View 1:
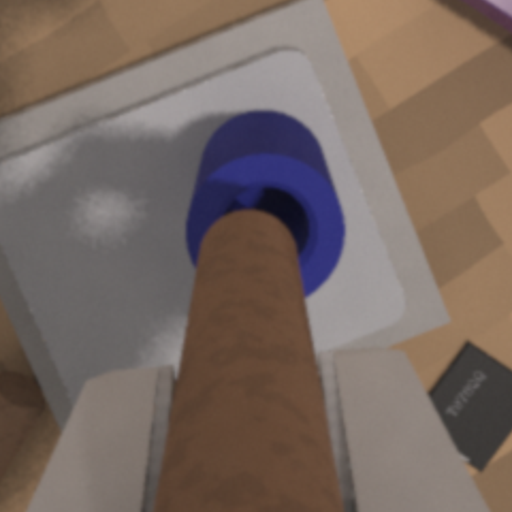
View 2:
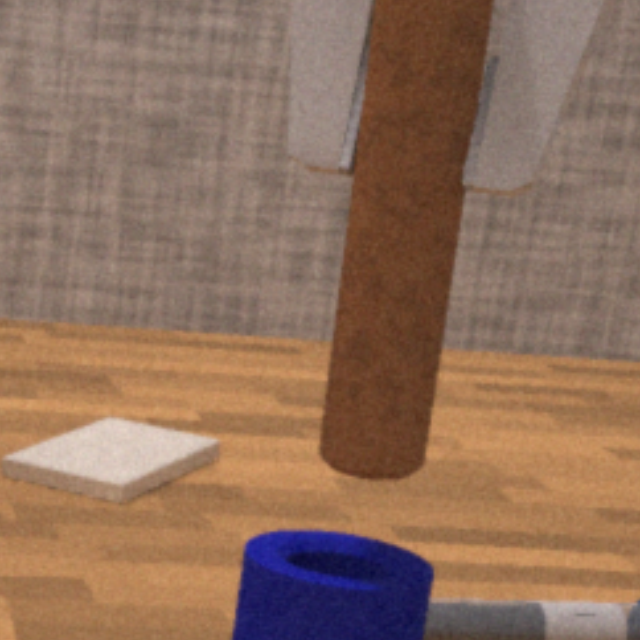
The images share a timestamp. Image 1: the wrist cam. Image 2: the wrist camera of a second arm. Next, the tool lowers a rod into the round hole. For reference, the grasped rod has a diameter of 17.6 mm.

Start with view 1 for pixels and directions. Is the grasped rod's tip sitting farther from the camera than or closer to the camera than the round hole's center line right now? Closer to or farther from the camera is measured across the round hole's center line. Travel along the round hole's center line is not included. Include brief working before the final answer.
View 1: tip at (248, 255), round hole at (265, 232)
View 2: tip at (369, 467), round hole at (338, 558)
Let g be the gap along the axis, d the offset away from view 1's camera, and s the offset to the right in view 1
s ≈ -3.4 mm
In view 1 it looks 3.9 mm out along the axis: 0.35 g + 0.94 d + 0.03 s = 3.9
In view 2 it looks 15.8 mm out along the axis: 0.96 g + 0.28 d + 0.08 s = 15.8
Solving: g = 17.4 mm, d = -2.2 mm
=> closer
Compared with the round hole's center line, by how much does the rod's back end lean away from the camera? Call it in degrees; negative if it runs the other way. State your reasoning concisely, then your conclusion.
If it were straight, the rod would be seen about 22° from end-on
It's seen about 19° from end-on
Its back end leans 22 - 19 = 3° closer to the camera, so its tip points farther from the camera
=> -3
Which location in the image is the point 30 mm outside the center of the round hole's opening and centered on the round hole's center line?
(268, 297)
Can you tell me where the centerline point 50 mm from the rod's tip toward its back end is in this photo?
(248, 396)
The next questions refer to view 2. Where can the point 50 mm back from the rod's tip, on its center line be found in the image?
(411, 163)
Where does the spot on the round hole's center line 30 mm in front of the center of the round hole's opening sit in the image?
(365, 388)
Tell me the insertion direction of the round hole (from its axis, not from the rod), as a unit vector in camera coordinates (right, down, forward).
[-0.08, 0.93, 0.35]
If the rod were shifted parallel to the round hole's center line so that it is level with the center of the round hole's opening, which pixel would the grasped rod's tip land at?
(353, 565)
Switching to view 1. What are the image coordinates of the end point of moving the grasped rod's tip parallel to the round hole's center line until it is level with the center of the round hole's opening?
(248, 221)
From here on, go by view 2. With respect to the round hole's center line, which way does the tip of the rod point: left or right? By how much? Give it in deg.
right, 1°
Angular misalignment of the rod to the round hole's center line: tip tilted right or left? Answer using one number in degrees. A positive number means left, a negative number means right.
-1
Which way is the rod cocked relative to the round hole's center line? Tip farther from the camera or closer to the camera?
farther
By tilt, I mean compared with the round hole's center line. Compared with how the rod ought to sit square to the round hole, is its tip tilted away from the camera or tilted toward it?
Away from the camera
